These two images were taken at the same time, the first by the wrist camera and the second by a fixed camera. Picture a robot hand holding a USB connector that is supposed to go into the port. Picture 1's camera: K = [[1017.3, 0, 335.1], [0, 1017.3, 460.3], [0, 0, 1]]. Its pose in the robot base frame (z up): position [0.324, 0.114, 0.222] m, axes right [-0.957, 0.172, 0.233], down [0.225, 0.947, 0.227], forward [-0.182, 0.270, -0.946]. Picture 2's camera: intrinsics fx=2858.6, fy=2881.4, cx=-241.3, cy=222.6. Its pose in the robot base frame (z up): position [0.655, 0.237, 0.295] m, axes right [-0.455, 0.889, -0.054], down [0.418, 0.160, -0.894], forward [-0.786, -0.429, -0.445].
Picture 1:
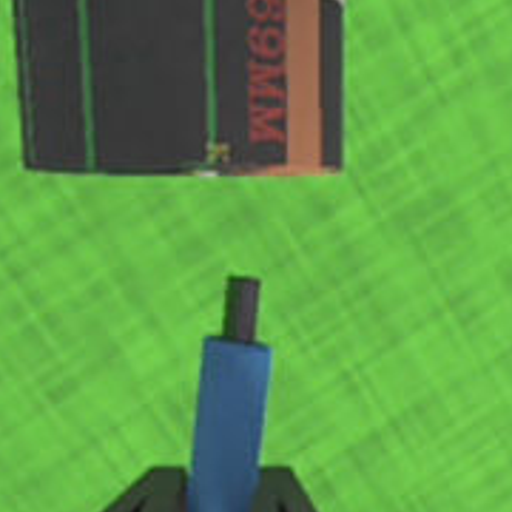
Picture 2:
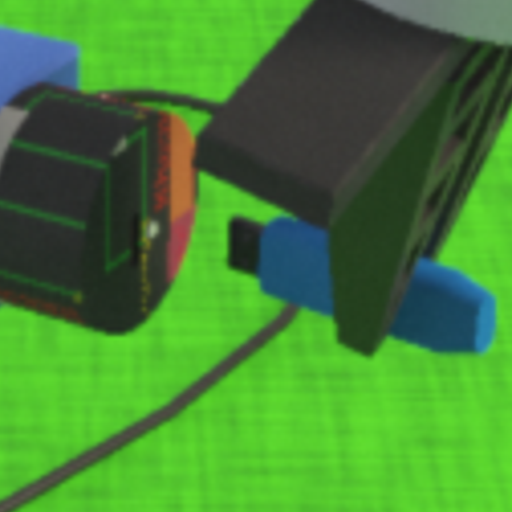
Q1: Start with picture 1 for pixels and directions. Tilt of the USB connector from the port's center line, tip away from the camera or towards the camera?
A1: Away

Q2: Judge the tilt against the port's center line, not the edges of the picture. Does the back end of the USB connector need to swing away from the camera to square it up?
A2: Yes

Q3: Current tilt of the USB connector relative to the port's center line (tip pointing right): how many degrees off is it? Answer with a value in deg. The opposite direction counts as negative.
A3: 8

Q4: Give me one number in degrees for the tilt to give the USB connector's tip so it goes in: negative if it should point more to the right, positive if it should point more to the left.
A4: +8°

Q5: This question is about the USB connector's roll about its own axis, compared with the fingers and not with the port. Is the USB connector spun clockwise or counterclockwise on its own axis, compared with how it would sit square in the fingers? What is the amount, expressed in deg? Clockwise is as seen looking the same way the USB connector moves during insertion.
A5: Clockwise, 18°

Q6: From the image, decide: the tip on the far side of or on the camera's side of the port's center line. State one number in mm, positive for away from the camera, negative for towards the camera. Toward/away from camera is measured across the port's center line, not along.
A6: 1

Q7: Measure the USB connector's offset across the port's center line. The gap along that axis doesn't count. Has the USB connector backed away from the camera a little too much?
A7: Yes

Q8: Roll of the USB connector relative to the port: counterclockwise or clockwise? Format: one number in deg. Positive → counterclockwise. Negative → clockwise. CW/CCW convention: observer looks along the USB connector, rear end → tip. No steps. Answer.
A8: -4

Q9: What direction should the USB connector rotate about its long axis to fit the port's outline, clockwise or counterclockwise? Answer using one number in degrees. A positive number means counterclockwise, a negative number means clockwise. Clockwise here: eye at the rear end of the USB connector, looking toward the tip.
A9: 4

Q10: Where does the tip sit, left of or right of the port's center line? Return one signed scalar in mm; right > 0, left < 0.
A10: 8

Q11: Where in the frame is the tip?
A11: (244, 276)

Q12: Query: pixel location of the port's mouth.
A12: (167, 171)

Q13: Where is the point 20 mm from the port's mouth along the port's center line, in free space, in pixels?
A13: (174, 362)

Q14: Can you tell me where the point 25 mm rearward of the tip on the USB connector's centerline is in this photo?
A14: (219, 498)

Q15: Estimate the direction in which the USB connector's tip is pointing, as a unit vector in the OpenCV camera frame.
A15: [0.13, -0.98, -0.18]

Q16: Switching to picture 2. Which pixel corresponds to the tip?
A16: (231, 241)

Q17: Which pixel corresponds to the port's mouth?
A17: (135, 241)

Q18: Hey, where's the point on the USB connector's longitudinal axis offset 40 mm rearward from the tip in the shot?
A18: (478, 321)

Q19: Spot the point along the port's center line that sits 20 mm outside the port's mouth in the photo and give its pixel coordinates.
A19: (262, 275)

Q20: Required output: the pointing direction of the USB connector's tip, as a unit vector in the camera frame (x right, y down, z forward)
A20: [-0.70, -0.26, 0.66]

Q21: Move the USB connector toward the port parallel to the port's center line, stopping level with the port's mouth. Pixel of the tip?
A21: (163, 223)

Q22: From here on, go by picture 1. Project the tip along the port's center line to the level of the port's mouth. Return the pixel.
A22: (242, 172)

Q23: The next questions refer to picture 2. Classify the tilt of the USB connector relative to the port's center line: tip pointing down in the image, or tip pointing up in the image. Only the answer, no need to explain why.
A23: Up

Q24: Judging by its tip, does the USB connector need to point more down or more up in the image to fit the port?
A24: down
